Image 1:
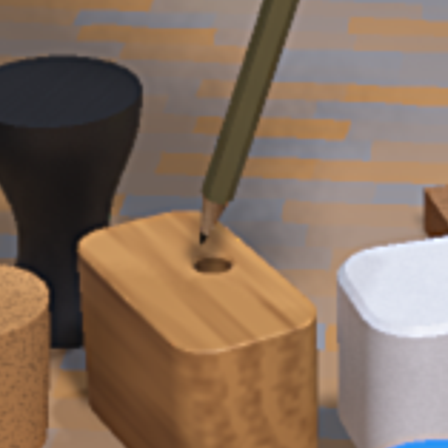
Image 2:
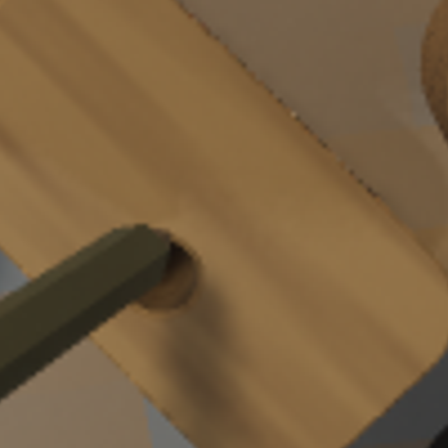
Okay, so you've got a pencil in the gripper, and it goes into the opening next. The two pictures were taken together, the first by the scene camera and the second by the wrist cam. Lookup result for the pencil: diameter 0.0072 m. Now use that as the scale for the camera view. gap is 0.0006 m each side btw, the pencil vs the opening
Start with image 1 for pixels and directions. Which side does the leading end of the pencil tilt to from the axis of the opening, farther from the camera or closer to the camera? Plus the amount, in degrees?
Farther, 5°
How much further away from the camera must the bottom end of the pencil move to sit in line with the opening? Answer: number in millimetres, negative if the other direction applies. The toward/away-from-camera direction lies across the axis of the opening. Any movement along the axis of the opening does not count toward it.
5.8
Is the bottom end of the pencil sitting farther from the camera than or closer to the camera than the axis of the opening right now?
Closer
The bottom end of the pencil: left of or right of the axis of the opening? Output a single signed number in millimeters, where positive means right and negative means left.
-2.4
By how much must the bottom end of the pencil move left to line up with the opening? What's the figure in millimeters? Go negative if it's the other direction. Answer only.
-2.4
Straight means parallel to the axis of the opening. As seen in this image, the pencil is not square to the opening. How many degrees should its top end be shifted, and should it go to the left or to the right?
17 degrees, to the left
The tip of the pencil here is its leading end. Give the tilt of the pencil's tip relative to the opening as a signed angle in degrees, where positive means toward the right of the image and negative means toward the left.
-17°
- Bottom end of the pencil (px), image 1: (201, 243)
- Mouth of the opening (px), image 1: (212, 263)
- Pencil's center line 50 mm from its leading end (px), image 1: (265, 48)
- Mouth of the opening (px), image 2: (159, 276)
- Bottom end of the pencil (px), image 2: (168, 234)
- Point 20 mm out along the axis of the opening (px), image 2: (171, 313)
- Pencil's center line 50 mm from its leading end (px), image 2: (29, 328)
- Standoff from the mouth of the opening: 8.1 mm
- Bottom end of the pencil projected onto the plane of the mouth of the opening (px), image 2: (163, 221)
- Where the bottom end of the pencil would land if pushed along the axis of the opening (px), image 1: (202, 276)
